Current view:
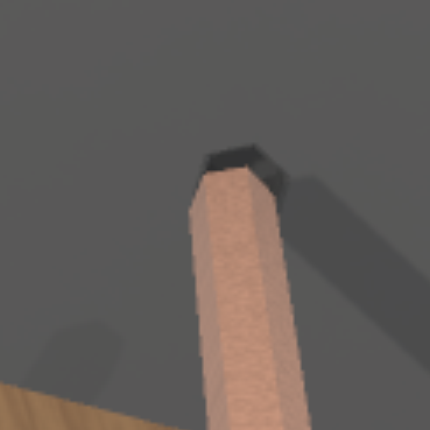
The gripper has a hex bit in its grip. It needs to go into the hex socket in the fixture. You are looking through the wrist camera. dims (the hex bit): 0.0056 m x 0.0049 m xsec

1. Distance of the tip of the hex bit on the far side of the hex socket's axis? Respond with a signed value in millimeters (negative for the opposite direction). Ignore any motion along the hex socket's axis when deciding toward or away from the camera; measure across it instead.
-3.5

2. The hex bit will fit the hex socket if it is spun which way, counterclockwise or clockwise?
counterclockwise

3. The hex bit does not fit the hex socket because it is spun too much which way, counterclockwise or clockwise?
clockwise

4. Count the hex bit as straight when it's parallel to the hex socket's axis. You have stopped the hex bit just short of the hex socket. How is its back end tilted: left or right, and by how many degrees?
Right, 6°

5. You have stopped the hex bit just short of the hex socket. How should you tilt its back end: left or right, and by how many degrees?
Left, 6°
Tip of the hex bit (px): (231, 200)
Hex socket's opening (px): (241, 188)
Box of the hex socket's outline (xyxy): [199, 150, 283, 225]
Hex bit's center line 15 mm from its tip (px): (245, 315)
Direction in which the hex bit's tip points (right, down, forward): [0.00, -0.49, 0.87]
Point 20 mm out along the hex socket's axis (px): (229, 330)
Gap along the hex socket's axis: 9.1 mm
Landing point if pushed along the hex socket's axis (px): (236, 141)
